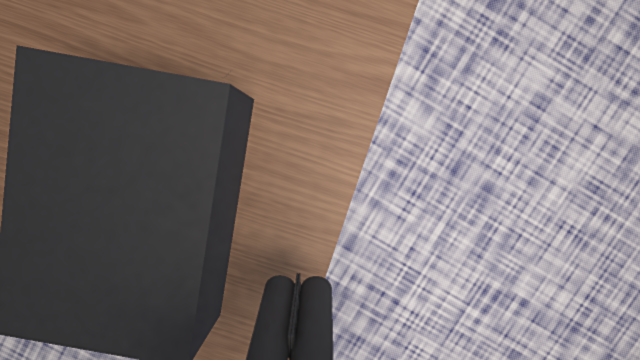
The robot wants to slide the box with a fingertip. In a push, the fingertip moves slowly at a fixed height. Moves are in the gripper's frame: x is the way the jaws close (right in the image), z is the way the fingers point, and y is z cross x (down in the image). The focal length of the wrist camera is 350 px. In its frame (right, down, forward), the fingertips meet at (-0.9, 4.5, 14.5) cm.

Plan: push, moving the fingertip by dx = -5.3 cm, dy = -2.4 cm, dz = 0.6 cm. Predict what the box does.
It slides along with almost no turn.

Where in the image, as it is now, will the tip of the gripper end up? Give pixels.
(169, 227)

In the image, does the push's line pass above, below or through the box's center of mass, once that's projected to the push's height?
Through it

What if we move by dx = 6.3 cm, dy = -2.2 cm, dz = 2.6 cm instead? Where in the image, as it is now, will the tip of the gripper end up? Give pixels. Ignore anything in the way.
(438, 214)

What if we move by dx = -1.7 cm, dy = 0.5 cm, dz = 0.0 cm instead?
(259, 296)
